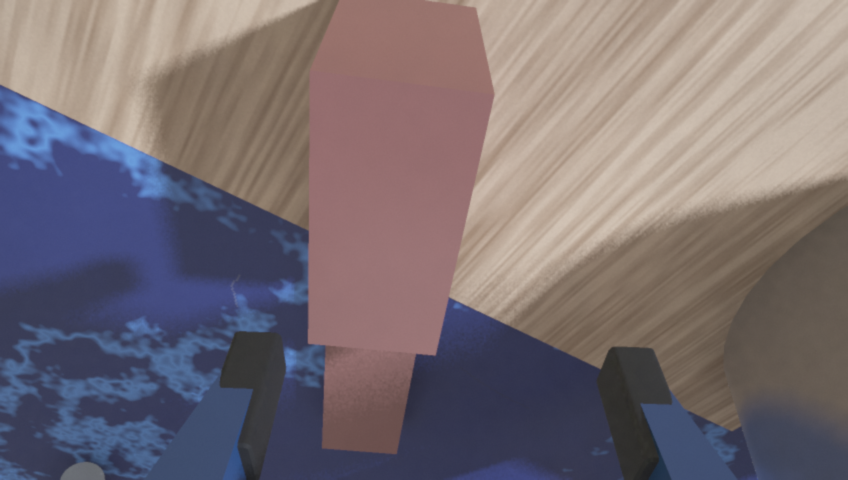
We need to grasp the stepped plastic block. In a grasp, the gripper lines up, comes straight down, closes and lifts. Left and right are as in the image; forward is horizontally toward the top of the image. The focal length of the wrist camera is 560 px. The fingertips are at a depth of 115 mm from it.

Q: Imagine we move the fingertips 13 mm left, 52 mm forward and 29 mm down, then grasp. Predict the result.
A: It's held firmly, and lifts cleanly.

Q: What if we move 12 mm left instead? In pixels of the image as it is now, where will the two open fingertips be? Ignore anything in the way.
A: [225, 351] and [543, 363]

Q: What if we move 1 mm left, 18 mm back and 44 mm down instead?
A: [322, 271] and [548, 281]

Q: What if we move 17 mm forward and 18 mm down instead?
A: [288, 230] and [597, 244]

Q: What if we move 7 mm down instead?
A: [291, 326] and [593, 338]

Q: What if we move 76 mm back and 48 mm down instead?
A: [345, 386] and [527, 393]
